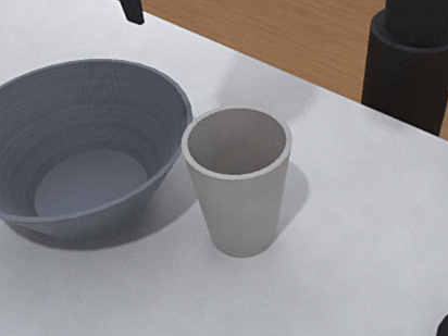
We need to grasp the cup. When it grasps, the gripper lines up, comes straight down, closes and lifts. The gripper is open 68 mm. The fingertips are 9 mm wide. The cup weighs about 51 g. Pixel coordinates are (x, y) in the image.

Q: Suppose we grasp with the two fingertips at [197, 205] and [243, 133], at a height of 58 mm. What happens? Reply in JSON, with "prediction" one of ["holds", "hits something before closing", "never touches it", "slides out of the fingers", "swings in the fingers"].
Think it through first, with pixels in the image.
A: Way in: clear.
The fingers overlap it by 28 mm from their tips.
Width at the pads: 62 mm
Once gripped, the pads press on it about 20° from head-on.
Weight: about 51 g
Center of mass: [240, 190], 12 mm horizontally from the middle of where it's gripped
The pads can hold that.
Answer: {"prediction": "holds"}
